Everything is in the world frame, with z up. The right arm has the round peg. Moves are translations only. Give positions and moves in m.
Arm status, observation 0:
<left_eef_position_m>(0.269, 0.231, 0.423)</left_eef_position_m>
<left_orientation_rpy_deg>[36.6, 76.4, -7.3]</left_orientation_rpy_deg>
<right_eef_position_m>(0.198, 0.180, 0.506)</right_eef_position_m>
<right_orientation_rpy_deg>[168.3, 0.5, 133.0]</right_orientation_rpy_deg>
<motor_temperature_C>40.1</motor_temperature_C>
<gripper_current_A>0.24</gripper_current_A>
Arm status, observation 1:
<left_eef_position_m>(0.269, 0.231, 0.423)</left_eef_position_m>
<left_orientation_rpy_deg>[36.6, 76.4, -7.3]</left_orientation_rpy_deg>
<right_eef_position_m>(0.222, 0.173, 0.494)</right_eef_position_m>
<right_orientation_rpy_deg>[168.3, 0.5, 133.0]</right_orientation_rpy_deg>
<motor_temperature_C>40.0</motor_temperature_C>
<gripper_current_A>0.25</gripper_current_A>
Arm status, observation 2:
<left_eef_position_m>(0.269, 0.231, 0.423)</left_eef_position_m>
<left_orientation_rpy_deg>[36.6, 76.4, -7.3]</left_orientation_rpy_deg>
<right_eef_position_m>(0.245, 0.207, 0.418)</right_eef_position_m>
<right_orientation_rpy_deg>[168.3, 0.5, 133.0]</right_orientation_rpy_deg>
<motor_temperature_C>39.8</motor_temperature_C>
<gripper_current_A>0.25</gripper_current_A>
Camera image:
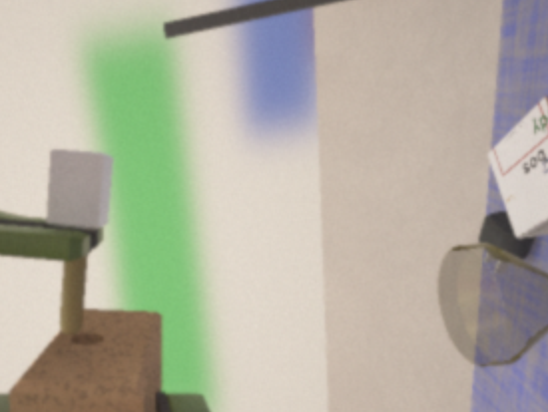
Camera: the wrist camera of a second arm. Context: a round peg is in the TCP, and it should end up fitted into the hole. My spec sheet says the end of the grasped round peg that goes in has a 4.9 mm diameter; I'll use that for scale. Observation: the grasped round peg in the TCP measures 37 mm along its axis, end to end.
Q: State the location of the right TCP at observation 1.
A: (0.222, 0.173, 0.494)
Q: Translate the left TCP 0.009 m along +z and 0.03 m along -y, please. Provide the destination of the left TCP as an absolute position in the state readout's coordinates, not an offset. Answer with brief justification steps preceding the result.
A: Now at (0.269, 0.231, 0.423)
Move by (0.000, -0.030, 0.009)
x: 0.269 + 0.000 = 0.269
y: 0.231 - 0.030 = 0.201
z: 0.423 + 0.009 = 0.432
Answer: (0.269, 0.201, 0.432)
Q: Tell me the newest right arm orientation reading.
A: [168.3, 0.5, 133.0]
